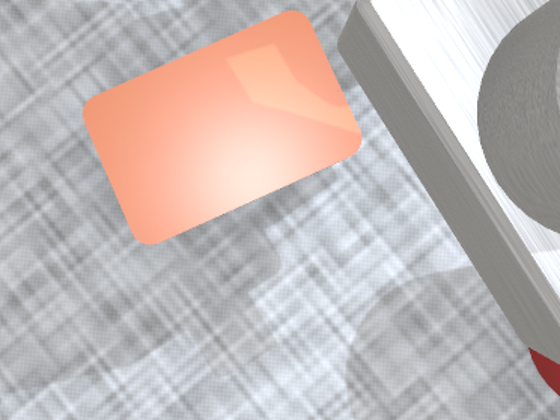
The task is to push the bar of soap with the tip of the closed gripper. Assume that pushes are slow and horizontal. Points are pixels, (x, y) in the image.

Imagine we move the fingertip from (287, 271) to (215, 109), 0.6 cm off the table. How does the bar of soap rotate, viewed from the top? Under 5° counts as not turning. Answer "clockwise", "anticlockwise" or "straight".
straight
